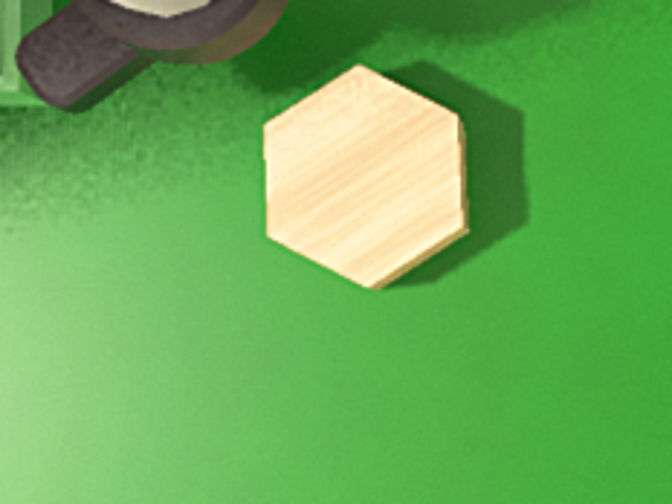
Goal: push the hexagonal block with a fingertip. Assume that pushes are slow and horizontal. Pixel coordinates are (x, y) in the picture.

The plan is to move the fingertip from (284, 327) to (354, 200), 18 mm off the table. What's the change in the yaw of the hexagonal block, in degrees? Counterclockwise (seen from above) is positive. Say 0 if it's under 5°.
0
